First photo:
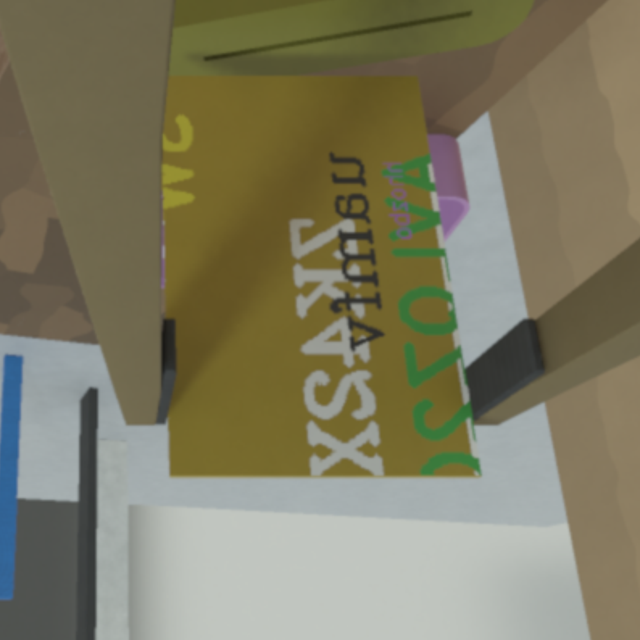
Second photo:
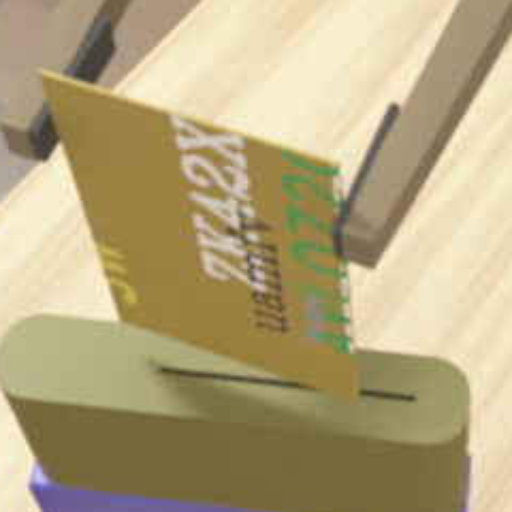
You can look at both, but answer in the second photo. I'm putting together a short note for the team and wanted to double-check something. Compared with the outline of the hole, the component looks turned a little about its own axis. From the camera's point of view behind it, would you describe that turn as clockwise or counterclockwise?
Clockwise

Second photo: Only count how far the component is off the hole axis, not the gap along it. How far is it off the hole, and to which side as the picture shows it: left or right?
9.2 mm to the left

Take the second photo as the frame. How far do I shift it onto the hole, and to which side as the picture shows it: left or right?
9.2 mm to the right

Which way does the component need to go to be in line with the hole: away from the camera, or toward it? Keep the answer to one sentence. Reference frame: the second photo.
It needs to go toward the camera.

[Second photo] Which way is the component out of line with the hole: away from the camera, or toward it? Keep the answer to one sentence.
It is out of line away from the camera.

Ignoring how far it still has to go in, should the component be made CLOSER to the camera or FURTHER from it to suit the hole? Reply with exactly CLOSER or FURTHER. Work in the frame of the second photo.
CLOSER
